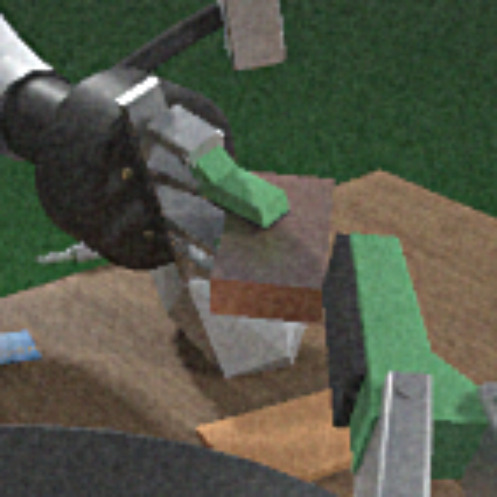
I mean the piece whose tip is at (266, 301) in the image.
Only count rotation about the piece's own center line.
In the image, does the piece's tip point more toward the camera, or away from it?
Toward

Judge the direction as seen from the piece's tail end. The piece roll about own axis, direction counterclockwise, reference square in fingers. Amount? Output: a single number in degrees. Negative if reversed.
15.1

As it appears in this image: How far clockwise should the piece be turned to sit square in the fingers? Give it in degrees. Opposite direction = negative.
-15.1
